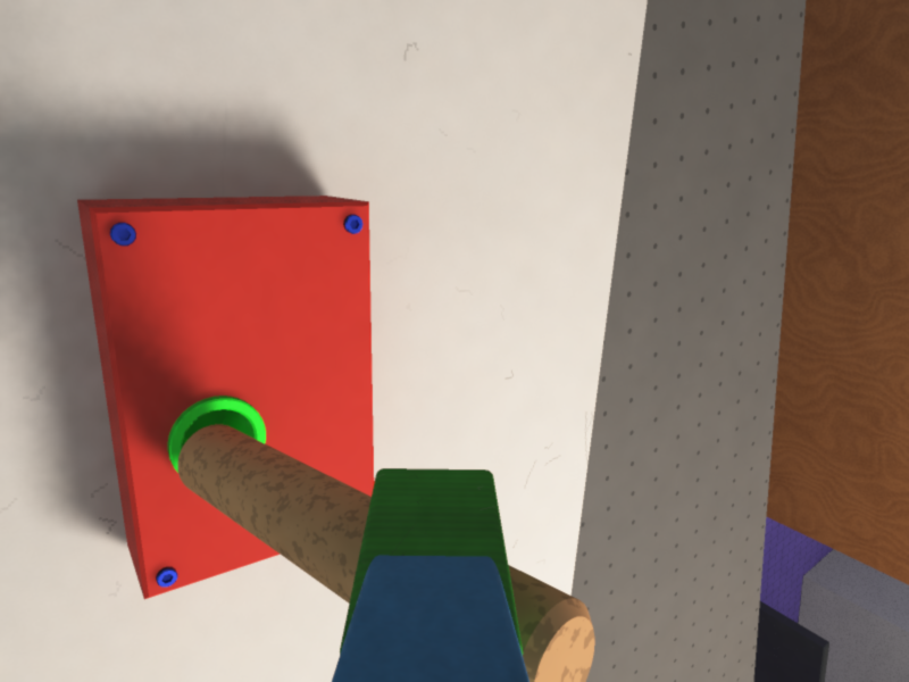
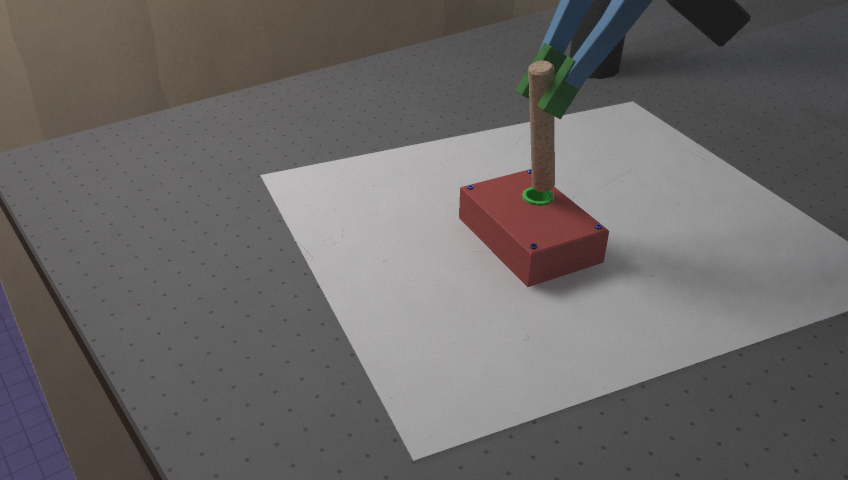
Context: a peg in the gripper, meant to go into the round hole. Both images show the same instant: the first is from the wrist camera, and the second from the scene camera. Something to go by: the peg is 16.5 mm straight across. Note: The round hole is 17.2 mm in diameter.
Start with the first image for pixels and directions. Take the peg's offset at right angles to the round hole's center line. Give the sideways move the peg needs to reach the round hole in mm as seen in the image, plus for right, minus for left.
+3.8 mm

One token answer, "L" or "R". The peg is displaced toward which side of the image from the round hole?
L

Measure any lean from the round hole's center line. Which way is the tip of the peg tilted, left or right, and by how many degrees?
Left, 10.8 degrees

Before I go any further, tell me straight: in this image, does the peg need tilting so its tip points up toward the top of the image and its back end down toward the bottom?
Yes
